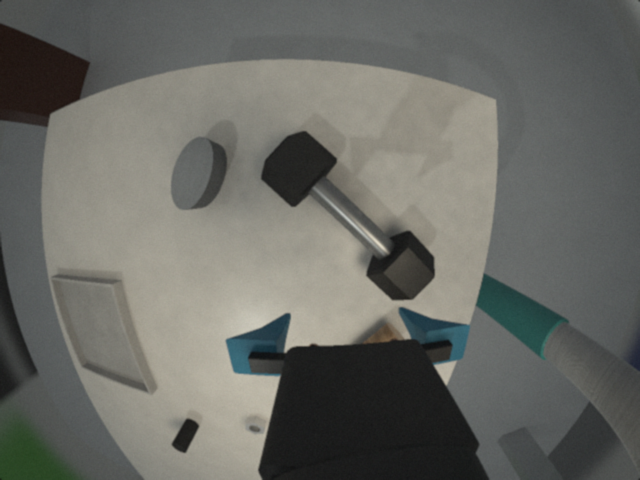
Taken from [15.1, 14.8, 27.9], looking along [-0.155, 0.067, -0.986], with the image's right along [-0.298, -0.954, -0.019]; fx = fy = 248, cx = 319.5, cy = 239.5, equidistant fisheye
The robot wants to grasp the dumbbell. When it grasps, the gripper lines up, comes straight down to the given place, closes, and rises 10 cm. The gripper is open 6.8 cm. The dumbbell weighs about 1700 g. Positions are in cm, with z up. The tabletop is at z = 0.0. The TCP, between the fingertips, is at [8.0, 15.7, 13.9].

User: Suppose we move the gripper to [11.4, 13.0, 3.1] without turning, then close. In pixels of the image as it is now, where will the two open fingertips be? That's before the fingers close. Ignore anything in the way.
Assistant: [319, 229] and [385, 227]

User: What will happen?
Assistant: It slips out of the fingers as they lift.
